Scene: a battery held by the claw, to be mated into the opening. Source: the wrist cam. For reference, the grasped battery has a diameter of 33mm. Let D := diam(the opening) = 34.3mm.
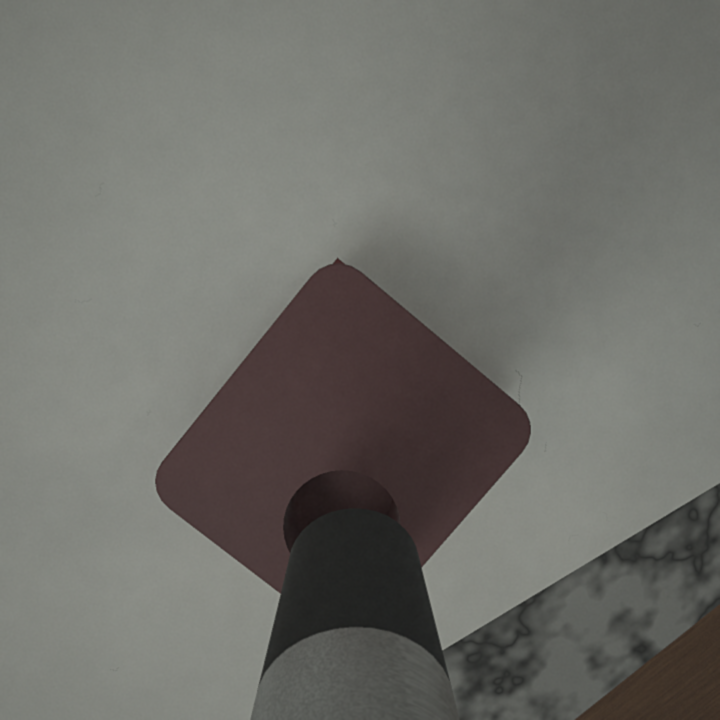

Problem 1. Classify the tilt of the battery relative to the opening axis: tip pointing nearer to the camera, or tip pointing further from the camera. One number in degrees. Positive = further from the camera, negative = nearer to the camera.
-6
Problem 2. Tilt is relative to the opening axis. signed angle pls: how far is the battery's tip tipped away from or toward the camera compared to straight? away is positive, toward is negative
-6°
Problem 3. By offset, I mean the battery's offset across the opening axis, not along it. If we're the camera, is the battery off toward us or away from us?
away from us
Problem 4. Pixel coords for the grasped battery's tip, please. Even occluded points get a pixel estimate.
(354, 566)
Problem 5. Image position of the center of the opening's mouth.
(341, 527)
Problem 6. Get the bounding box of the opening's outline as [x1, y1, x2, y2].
[283, 470, 400, 583]
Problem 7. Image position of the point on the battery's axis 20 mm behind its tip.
(354, 642)
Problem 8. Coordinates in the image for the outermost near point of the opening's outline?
(344, 470)
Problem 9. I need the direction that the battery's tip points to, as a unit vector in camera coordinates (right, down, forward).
[-0.02, -0.18, 0.98]
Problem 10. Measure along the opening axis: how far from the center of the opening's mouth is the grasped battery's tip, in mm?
14.1 mm
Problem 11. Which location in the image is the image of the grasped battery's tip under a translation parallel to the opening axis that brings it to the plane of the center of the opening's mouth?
(354, 535)
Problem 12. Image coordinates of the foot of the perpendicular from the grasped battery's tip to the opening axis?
(339, 557)
